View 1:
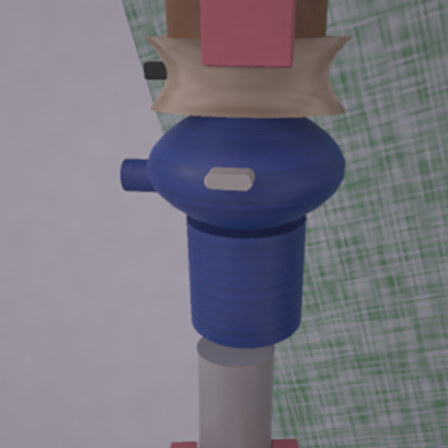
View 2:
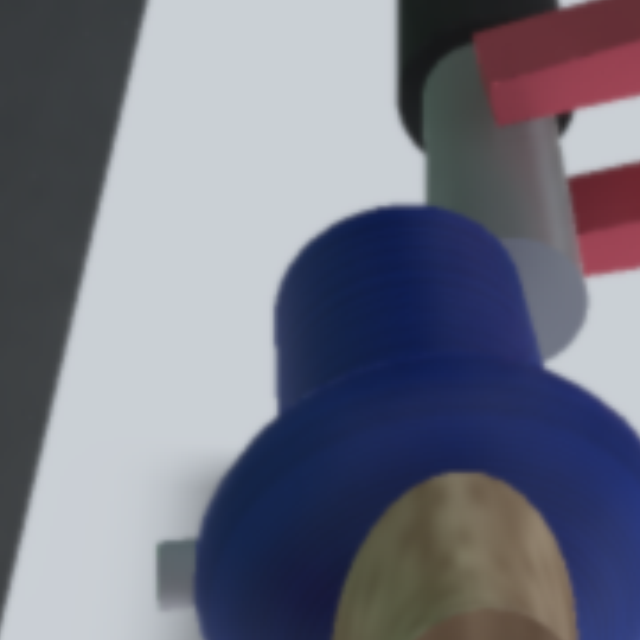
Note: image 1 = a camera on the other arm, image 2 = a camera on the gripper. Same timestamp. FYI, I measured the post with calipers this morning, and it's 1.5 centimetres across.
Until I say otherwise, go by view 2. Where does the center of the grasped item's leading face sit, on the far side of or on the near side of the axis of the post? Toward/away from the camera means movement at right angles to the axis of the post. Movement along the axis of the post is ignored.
Near side
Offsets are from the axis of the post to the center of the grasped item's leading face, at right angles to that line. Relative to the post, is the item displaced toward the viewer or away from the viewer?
Toward the viewer
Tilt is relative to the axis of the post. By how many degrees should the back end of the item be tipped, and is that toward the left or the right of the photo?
5.2°, toward the left.
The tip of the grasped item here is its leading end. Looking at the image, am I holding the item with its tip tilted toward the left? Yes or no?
Yes
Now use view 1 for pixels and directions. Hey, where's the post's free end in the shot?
(235, 345)
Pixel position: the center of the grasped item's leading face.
(246, 317)
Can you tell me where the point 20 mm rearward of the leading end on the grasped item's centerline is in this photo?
(246, 228)
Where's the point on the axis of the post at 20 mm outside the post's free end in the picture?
(236, 247)
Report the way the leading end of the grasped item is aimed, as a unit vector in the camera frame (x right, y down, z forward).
[0.00, 0.91, 0.41]
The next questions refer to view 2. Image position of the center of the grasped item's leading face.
(399, 309)
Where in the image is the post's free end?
(508, 305)
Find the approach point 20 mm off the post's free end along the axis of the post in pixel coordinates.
(522, 446)
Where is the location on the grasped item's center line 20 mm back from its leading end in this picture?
(421, 452)
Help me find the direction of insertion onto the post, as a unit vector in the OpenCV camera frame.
[-0.06, -0.42, 0.91]
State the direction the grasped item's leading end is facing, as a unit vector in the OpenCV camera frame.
[-0.15, -0.42, 0.90]
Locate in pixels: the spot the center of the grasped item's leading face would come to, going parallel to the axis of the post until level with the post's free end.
(399, 302)
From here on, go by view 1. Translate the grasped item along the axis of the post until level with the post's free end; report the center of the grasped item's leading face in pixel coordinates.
(246, 321)
